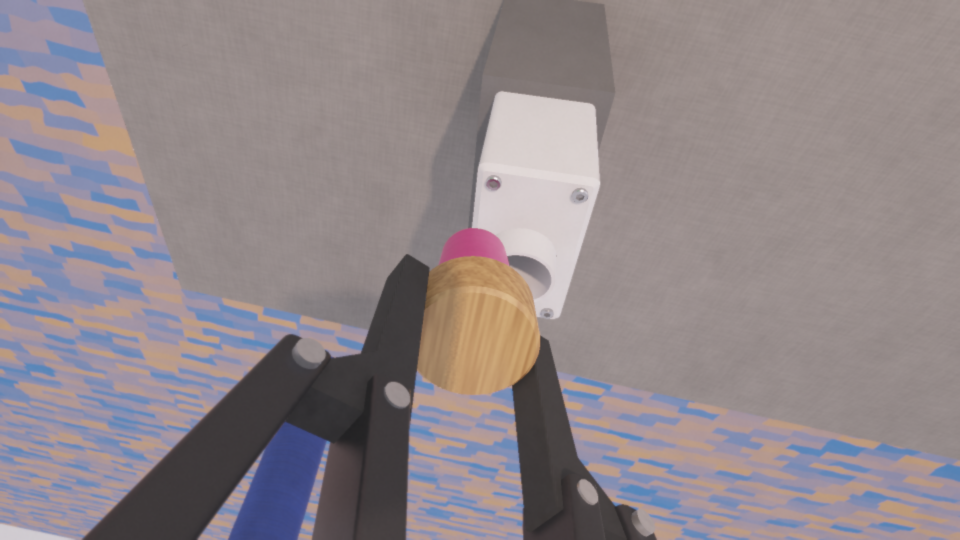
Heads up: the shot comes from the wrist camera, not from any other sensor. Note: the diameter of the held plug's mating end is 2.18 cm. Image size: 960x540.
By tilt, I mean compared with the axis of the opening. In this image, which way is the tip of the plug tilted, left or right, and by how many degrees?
Left, 5.9 degrees

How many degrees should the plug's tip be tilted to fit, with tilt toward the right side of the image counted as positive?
5.9°

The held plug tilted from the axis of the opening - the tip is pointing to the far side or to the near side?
far side

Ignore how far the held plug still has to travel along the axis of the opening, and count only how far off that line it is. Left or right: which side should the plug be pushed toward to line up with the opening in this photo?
right

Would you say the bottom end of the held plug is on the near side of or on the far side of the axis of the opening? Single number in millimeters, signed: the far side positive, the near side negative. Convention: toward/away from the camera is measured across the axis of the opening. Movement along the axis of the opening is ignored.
-17.9

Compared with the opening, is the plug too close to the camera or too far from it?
Too close
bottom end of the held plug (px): (474, 257)
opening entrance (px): (518, 279)
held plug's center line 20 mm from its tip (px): (473, 292)
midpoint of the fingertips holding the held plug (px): (471, 311)
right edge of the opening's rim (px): (551, 284)
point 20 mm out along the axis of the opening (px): (513, 325)
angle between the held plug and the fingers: 3.6°
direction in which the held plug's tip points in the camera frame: [0.01, -0.48, 0.88]
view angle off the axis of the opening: 45.6°
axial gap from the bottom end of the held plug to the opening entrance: 11.3 mm
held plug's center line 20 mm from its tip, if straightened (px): (463, 307)
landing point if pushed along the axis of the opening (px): (478, 232)
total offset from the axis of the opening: 23.2 mm
